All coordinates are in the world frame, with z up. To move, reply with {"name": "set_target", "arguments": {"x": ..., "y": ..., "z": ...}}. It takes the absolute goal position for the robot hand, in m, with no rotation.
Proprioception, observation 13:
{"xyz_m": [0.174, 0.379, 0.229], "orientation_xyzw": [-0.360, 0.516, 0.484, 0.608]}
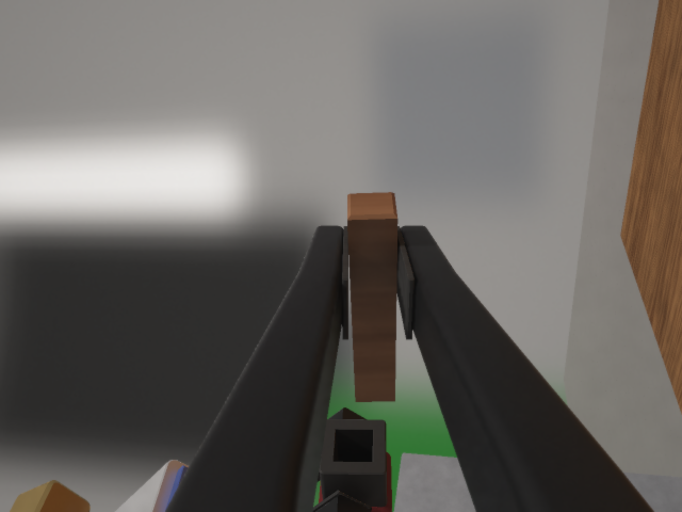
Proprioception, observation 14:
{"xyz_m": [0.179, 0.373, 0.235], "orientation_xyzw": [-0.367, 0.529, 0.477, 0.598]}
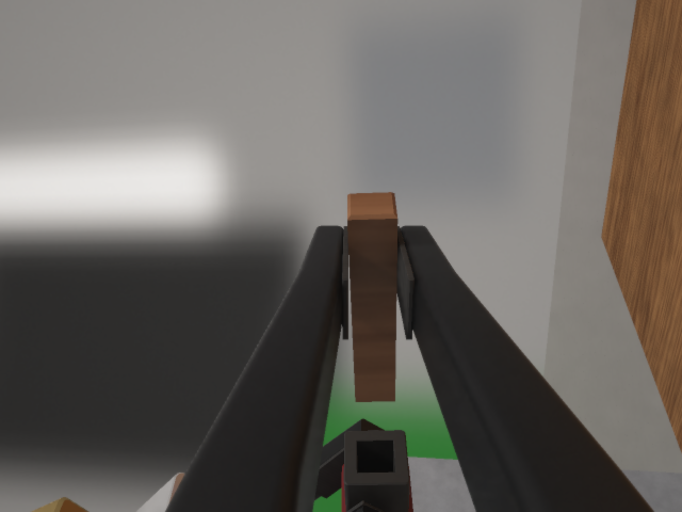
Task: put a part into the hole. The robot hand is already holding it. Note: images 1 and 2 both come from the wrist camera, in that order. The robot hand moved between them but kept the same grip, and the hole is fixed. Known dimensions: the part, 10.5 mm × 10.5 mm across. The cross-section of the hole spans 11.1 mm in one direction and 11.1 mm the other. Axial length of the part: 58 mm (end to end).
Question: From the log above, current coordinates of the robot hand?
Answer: [0.179, 0.373, 0.235]
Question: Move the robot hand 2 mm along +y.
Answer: {"name": "set_target", "arguments": {"x": 0.179, "y": 0.375, "z": 0.235}}
